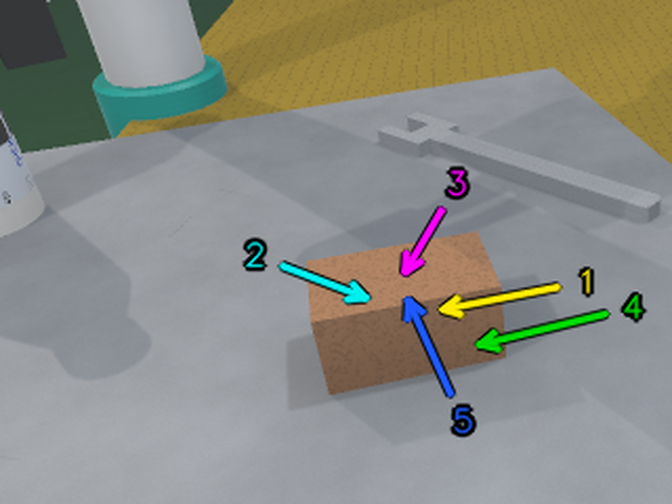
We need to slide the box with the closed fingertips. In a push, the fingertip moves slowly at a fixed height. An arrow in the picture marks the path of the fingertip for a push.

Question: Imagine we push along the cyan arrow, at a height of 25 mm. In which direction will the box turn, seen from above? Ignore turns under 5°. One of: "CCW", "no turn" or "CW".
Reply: CCW
